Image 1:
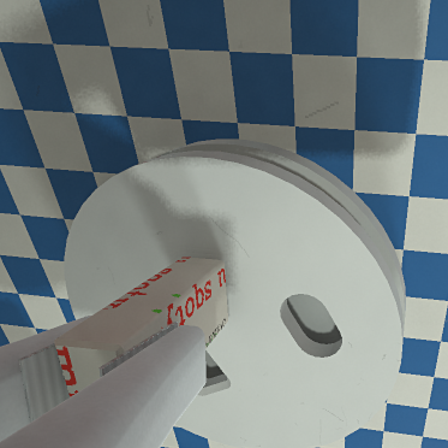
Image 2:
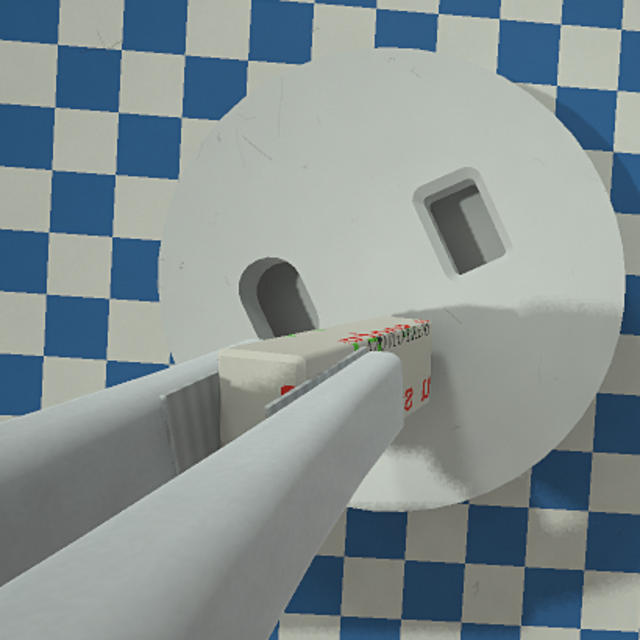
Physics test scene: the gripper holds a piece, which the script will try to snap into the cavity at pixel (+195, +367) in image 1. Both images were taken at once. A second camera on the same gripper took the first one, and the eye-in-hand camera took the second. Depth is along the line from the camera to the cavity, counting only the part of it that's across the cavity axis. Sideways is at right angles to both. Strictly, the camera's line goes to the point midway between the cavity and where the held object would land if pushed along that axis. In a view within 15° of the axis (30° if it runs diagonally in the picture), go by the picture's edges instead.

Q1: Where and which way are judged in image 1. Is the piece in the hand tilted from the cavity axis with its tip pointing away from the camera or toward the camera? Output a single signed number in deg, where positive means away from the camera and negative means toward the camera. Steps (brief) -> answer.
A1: If it were straight, the piece would be seen about 40° from end-on
It's seen about 31° from end-on
Its back end leans 40 - 31 = 9° toward the camera, so its tip points away from the camera
=> 9

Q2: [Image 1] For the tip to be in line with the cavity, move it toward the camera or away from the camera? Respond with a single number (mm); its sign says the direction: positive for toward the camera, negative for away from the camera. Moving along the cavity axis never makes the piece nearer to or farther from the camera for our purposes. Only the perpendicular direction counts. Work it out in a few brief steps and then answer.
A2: Image 1: tip at [206, 289], cavity at [195, 367]
Image 2: tip at [405, 359], cavity at [463, 224]
Let g be the gap along the axis, d the offset away from image 1's camera, and s the offset to the right in image 1
s ≈ -11.4 mm
In image 1 it looks -19.6 mm out along the axis: 0.75 g + 0.66 d + 0.03 s = -19.6
In image 2 it looks -30.2 mm across the axis (right is positive): 1.0 d - 0.07 s = -30.2
Solving: g = 1.6 mm, d = -31.0 mm
=> -31.0

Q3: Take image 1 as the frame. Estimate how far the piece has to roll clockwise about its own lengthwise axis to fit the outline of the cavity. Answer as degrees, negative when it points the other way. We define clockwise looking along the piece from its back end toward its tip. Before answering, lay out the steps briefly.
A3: Across its tip, its midline runs from [204, 260] to [209, 317]
Matched to the cavity, that would run from [189, 263] to [222, 315]
So it's rolled about 29° clockwise
=> -29

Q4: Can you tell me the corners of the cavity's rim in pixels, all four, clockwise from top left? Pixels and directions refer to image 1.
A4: [162, 350], [191, 339], [226, 383], [198, 392]

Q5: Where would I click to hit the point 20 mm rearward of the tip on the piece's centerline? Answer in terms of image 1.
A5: [174, 319]

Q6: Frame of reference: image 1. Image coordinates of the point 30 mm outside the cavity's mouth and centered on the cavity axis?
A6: [145, 436]

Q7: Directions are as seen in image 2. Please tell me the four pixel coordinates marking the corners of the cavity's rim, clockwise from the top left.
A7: [419, 196], [470, 173], [506, 252], [455, 275]

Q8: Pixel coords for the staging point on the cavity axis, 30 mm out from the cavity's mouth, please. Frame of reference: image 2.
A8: [425, 185]

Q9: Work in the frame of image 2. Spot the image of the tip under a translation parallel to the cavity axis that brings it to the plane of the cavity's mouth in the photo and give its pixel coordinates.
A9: [408, 359]

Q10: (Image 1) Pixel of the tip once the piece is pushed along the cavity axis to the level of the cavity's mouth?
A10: [209, 286]

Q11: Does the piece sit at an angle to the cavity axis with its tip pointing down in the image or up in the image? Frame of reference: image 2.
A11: up

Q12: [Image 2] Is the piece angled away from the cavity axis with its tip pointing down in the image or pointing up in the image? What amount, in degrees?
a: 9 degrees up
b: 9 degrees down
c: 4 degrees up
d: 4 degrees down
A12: a
